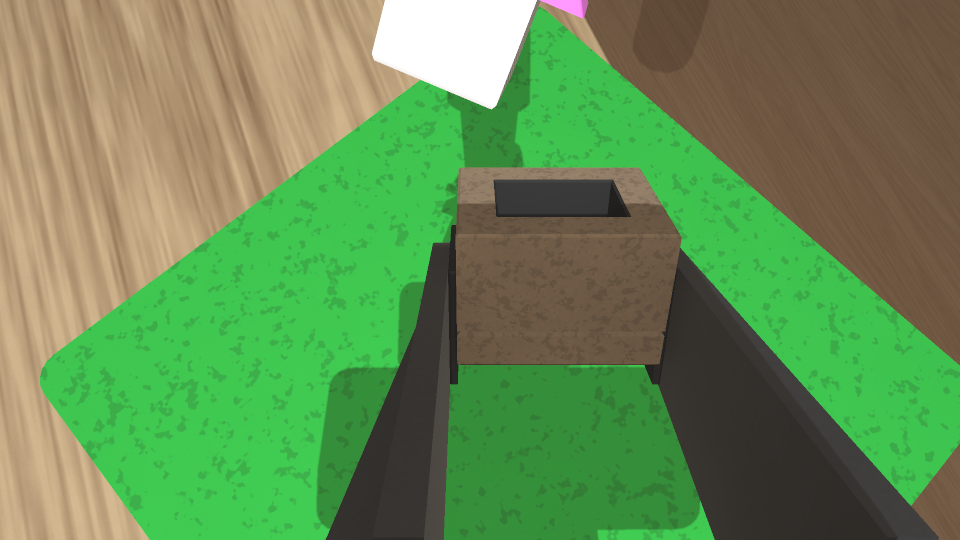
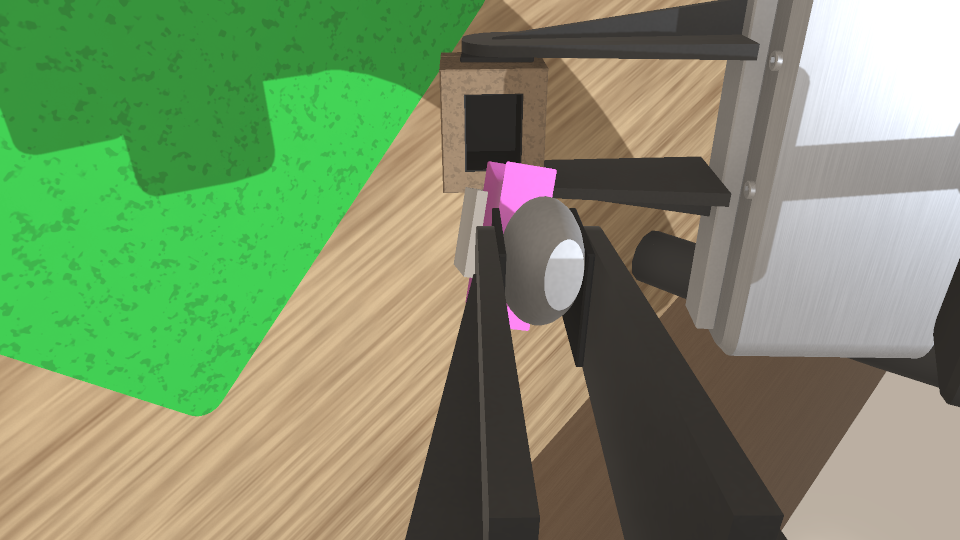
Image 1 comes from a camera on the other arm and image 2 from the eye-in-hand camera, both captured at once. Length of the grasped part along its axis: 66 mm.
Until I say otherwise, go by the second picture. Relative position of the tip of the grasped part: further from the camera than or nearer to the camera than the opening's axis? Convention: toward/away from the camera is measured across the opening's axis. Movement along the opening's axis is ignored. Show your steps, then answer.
The second picture: tip at (485,229), opening at (493,133)
The first picture: tip at (443,71), opening at (558,197)
Let g be the gap along the axis, d the offset away from the second picture's camera, and s the offset to the right in the second picture
s ≈ -4.9 mm
In the second picture it looks 22.1 mm out along the axis: 0.29 g + 0.95 d + 0.05 s = 22.1
In the first picture it looks 17.6 mm out along the axis: 0.92 g - 0.1 d - 0.38 s = 17.6
Solving: g = 19.0 mm, d = 17.7 mm
=> further

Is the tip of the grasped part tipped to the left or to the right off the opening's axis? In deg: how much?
left, 10°

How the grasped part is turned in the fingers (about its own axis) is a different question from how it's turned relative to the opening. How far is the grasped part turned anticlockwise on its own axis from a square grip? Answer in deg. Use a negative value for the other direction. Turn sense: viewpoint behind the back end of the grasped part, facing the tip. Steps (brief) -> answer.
Across its tip, its midline runs from (480,265) to (491,192)
Square in the fingers, that would run from (485,265) to (486,192)
So it's rolled about 9° clockwise
=> -9

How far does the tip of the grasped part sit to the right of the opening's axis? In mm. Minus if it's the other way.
-4.9

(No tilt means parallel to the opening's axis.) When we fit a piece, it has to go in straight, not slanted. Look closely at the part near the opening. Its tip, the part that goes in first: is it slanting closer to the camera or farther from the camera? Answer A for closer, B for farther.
B

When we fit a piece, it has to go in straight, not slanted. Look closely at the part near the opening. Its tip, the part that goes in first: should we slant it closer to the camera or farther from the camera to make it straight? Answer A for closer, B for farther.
A

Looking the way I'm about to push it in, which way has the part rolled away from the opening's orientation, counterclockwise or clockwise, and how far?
Clockwise, 11°.

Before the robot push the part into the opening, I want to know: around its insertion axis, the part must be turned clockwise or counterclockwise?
Counterclockwise
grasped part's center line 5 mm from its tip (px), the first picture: (453,39)
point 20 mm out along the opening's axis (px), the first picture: (567,69)
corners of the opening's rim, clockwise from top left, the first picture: (495,180), (611,180), (628,215), (498,215)
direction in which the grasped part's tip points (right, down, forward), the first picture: [-0.32, 0.74, 0.59]
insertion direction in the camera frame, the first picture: [0.00, 0.87, 0.50]
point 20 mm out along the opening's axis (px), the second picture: (497,159)
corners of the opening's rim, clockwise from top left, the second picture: (465,96), (521,95), (519,169), (466,170)
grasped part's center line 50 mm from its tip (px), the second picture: (537,259)
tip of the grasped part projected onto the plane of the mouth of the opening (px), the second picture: (482,199)
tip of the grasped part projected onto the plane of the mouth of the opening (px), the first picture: (446,190)
